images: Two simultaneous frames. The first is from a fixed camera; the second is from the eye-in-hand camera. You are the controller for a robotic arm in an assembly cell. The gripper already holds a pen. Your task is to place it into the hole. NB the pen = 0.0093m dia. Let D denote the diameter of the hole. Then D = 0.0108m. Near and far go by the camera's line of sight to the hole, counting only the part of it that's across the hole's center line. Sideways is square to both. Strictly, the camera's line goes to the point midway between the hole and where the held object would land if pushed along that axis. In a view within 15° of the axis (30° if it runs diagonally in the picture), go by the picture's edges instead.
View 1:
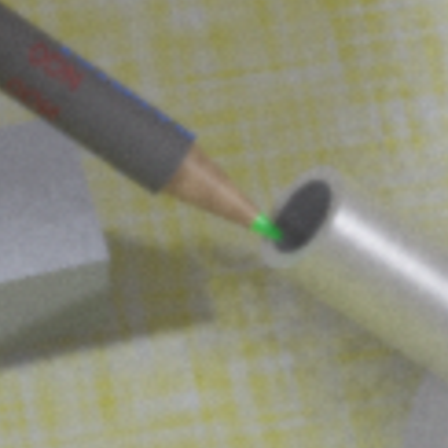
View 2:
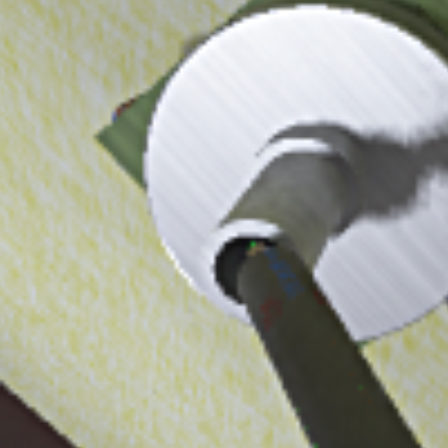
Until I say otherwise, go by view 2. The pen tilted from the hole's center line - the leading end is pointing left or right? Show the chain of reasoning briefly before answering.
Leading end at (254, 245)
50 mm back along its center line: (323, 372)
If it were straight, that would be at (156, 391)
The difference has a component of 161.5 px right
At about 9.16 px/mm, that's 161.5 / 9.16 = 17.6 mm
Its tail end leans asin(17.6 / 50) = 21° that way, so its leading end points left
Answer: Left
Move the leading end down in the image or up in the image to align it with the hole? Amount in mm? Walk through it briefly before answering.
Leading end at (254, 245), hole at (252, 270)
Gap along the axis ≈ 0.3 mm
Pushed straight in, it lands at (254, 245)
Its miss has a component of 25.8 px up in the image
Scale that way ≈ 6.82 px/mm
Offset = 25.8 / 6.82 = 3.8 mm
Answer: 3.8 mm down
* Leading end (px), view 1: (280, 237)
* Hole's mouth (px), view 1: (301, 216)
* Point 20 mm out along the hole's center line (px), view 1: (186, 140)
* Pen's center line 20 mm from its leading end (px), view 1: (151, 149)
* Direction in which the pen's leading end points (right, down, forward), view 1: [0.82, 0.55, 0.18]
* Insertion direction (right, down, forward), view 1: [0.73, 0.45, 0.51]
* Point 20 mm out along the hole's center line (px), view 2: (218, 322)
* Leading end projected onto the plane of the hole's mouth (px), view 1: (282, 238)
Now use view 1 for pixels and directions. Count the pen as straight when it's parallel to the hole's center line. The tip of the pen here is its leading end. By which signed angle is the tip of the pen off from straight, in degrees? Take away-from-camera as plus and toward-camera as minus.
-21°
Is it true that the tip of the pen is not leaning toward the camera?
No
